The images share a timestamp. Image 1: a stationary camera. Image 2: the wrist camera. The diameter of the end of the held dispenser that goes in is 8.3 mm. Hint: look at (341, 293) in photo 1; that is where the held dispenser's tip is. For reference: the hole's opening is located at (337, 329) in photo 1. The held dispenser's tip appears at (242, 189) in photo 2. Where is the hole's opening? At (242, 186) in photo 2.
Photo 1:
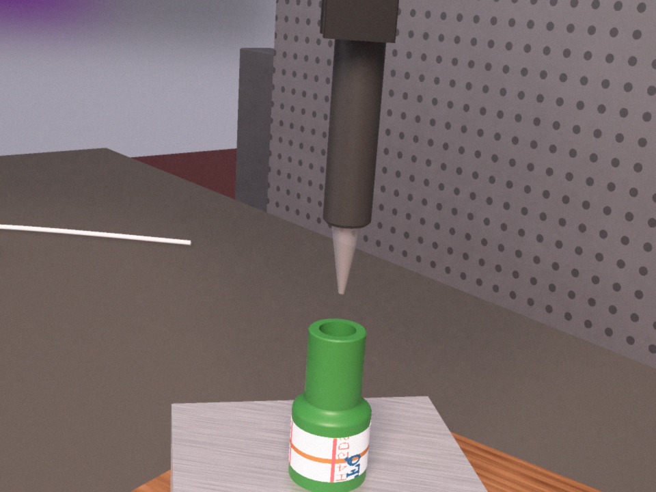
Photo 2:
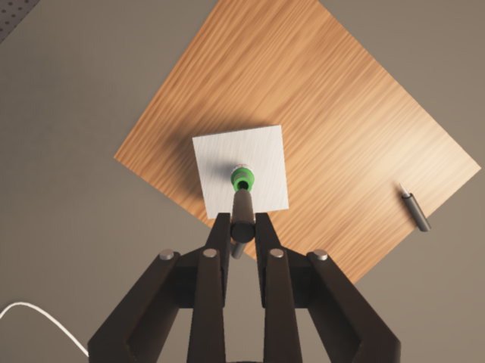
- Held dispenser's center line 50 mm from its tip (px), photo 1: (355, 112)
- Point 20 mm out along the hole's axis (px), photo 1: (342, 261)
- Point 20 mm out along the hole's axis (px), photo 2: (242, 193)
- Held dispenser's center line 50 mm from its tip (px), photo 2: (242, 212)
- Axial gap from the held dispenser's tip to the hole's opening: 10.7 mm
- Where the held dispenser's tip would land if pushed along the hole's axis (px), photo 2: (242, 185)
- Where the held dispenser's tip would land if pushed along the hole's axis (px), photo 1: (338, 328)
